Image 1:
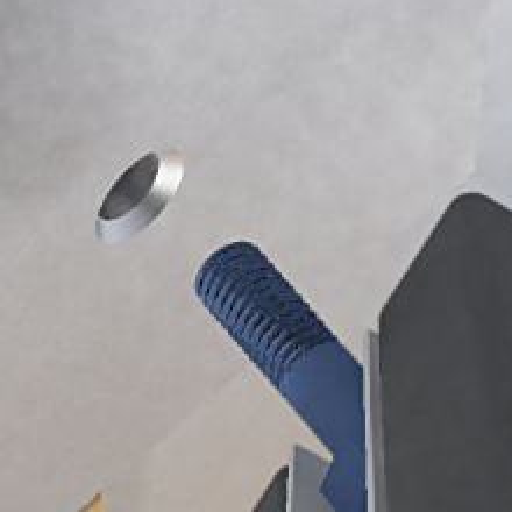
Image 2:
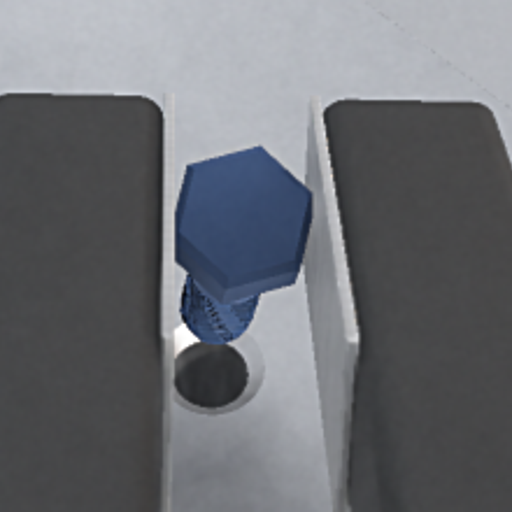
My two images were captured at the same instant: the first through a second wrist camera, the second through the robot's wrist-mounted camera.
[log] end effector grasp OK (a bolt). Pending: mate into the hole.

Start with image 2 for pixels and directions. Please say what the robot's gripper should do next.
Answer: Tilt the bolt's rear end 3° left and 14° farther from the camera, pivoting on its tip. Then guide it straight in.
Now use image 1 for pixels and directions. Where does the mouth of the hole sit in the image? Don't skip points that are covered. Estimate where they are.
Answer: [140, 196]
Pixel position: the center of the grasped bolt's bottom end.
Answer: [226, 270]
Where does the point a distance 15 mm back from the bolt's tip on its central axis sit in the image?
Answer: [337, 398]
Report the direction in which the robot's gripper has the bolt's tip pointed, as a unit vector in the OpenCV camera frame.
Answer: [-0.56, -0.66, 0.51]
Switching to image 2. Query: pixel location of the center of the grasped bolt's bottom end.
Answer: [216, 310]
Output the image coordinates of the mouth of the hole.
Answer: [210, 366]
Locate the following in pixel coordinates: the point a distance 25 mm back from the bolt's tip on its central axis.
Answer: [243, 215]
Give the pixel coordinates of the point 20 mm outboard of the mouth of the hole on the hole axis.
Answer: [223, 241]
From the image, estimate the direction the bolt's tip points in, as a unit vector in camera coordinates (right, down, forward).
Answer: [-0.07, 0.30, 0.95]
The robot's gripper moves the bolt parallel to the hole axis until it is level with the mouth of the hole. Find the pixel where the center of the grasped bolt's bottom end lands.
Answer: [210, 365]
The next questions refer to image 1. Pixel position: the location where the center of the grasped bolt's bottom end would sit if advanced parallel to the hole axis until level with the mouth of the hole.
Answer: [140, 196]
